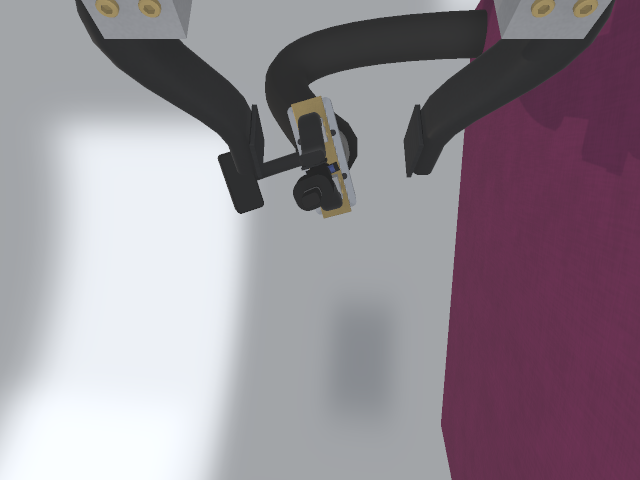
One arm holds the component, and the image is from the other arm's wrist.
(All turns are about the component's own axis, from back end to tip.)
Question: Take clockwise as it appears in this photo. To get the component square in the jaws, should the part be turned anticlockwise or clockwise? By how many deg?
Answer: Clockwise, 8.3 degrees

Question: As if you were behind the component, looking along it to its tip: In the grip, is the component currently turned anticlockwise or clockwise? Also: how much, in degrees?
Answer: Clockwise, 8.3 degrees
